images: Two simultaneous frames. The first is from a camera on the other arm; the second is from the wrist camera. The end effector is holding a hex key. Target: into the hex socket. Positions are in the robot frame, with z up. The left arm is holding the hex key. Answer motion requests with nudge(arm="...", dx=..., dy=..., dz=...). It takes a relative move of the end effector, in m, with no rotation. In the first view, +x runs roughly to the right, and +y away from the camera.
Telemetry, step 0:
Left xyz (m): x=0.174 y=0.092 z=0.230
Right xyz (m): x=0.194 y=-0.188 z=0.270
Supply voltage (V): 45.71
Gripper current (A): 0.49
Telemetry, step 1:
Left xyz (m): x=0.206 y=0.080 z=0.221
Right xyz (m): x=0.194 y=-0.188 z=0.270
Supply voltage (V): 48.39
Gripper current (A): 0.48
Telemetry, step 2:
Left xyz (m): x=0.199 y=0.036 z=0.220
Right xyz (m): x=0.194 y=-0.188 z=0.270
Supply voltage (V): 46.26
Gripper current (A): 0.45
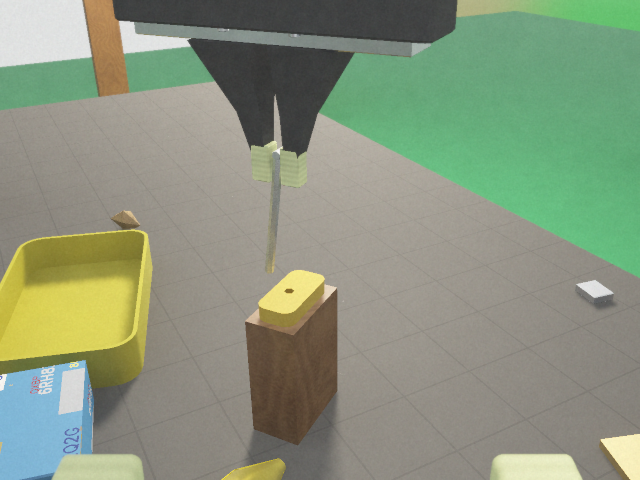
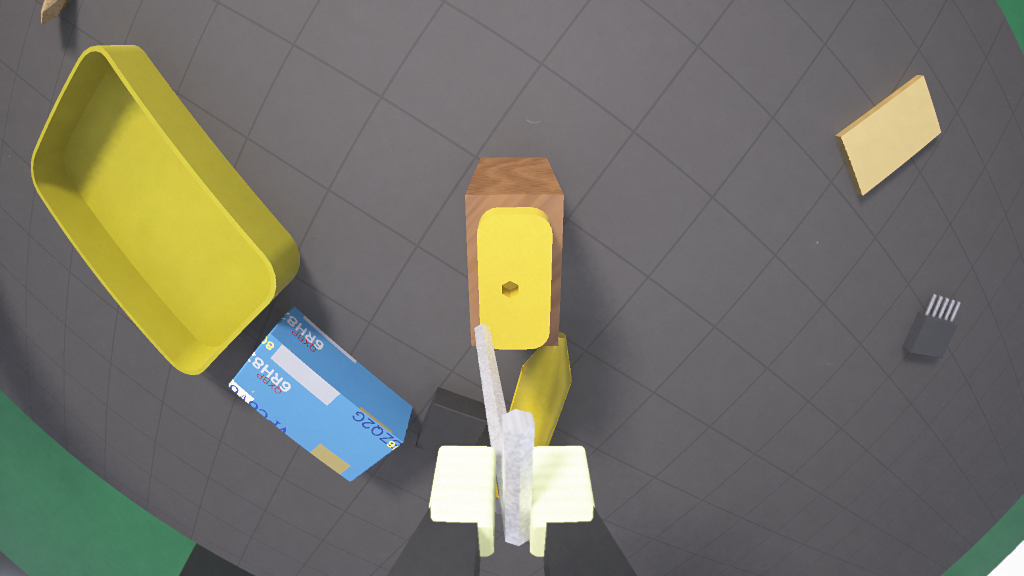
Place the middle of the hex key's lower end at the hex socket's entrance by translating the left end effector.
nudge(arm="left", dx=0.010, dy=0.001, dz=-0.013)
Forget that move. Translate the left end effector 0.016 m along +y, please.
nudge(arm="left", dx=0.000, dy=0.016, dz=0.000)
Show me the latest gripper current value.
0.45 A
